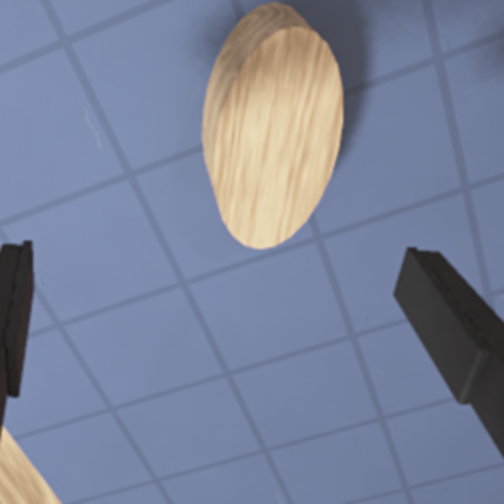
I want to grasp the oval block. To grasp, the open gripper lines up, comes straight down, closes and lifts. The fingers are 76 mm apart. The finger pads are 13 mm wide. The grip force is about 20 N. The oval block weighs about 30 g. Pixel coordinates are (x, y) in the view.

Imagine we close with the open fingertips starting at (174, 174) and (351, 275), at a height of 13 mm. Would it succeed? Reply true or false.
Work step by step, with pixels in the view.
Way in: clear.
The fingers overlap it by 11 mm from their tips.
They only catch its edge, so the first finger pushes it aside.
Answer: false
